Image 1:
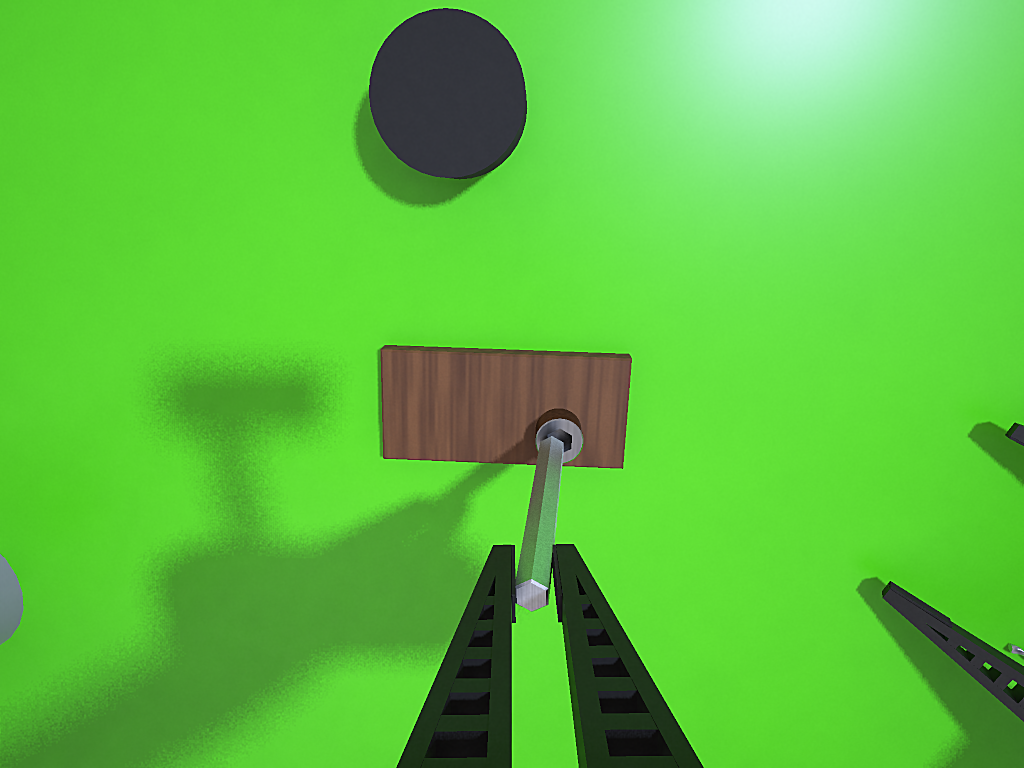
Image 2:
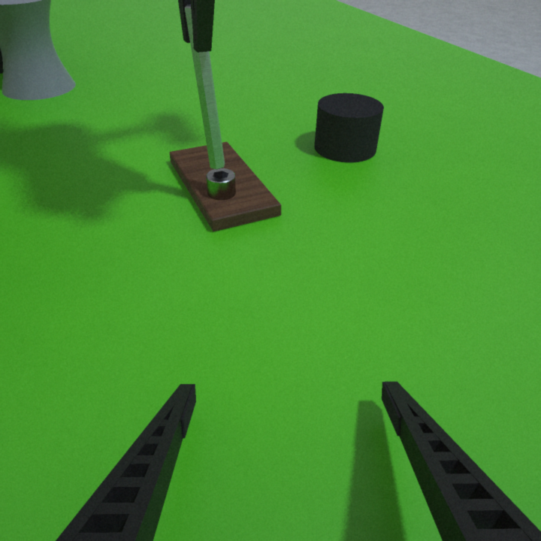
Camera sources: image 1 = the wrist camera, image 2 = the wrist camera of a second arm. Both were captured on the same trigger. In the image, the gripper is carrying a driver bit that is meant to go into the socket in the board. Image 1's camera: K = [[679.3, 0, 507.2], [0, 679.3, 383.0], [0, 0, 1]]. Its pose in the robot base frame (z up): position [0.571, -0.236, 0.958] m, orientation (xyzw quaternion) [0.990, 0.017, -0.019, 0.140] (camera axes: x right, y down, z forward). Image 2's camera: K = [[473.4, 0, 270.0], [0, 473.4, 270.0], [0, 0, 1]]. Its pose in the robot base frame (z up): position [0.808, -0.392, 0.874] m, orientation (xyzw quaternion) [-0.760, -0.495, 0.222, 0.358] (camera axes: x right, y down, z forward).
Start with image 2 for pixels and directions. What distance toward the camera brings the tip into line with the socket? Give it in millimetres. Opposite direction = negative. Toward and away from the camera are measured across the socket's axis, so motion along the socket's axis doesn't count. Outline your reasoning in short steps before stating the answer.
Image 2: tip at (217, 166), socket at (220, 174)
Image 1: tip at (551, 447), socket at (559, 441)
Let g be the gap along the axis, d the offset away from image 2's camera, and s the offset to the right in image 2
s ≈ -1.4 mm
In image 2 it looks 4.6 mm out along the axis: 0.88 g + 0.48 d = 4.6
In image 1 it looks -2.7 mm across the axis (right is positive): -0.9 d + 0.43 s = -2.7
Solving: g = 4.0 mm, d = 2.3 mm
Final answer: 2.3
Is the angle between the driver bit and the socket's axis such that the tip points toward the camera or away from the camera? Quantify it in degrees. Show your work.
If it were straight, the driver bit would be seen about 62° from end-on
It's seen about 65° from end-on
Its rear end leans 65 - 62 = 3° away from the camera, so its tip points toward the camera
Final answer: toward, 3 degrees
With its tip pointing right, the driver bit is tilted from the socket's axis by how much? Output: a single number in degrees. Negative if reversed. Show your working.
Tip at (217, 166)
50 mm back along its center line: (203, 72)
If it were straight, that would be at (212, 74)
The difference has a component of 8.3 px left
At about 2.05 px/mm, that's 8.3 / 2.05 = 4.0 mm
Its rear end leans asin(4.0 / 50) = 5° that way, so its tip points right
Final answer: 5
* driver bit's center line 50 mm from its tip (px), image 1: (541, 527)
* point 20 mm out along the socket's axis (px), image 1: (561, 465)
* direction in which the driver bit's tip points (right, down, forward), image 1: [0.12, -0.33, 0.94]
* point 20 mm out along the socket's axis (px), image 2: (218, 141)
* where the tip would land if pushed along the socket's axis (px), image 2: (218, 172)
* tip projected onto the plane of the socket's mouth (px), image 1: (551, 443)
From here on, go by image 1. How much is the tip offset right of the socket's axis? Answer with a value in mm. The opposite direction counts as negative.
-2.7
